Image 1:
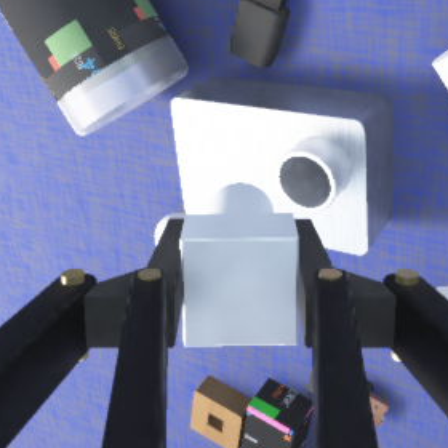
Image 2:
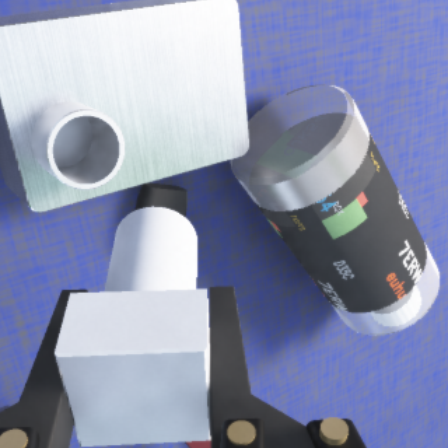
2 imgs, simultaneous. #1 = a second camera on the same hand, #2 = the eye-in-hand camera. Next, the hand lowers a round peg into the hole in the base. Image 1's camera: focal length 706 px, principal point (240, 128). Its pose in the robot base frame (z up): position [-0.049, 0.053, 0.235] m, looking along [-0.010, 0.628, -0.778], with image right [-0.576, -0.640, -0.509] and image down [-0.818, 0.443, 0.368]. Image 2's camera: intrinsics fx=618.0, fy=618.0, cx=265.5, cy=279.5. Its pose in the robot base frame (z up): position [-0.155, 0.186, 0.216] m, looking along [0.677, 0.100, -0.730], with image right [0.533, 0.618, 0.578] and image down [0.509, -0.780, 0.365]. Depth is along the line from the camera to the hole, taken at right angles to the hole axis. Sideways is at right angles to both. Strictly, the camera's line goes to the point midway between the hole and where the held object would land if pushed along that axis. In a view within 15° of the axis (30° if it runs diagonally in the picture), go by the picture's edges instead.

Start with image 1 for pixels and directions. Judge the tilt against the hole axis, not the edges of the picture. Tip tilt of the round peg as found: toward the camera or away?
As found, the tip is tilted 30° away from the camera.
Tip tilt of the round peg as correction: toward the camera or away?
As correction, the tip should be tilted 30° toward the camera.
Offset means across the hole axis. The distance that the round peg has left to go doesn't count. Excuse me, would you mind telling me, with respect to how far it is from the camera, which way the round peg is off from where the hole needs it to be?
Too near the camera
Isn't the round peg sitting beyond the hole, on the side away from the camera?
No
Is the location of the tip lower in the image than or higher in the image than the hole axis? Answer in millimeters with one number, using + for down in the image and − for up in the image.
-6.3
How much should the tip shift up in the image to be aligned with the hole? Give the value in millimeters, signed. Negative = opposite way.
-6.3
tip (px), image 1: (240, 215)
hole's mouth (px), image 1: (304, 182)
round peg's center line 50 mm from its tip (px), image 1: (240, 292)
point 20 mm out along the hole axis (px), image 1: (277, 208)
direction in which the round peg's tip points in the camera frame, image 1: [0.00, -0.22, 0.98]
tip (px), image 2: (156, 241)
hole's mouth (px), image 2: (87, 150)
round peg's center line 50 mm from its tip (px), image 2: (139, 399)
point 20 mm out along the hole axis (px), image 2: (114, 166)
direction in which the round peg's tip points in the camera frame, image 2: [-0.08, -0.62, 0.78]
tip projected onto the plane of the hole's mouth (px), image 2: (87, 191)
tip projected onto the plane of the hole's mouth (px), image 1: (309, 151)
